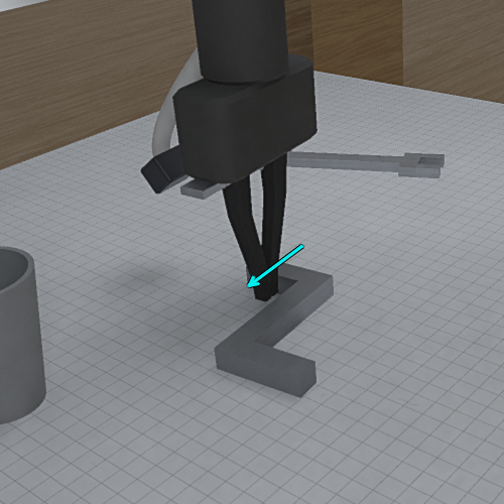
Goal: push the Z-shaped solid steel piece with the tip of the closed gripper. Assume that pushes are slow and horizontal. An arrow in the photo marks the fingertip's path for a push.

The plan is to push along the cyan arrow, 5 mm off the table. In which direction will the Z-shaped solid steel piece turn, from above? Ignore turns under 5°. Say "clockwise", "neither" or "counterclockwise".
counterclockwise
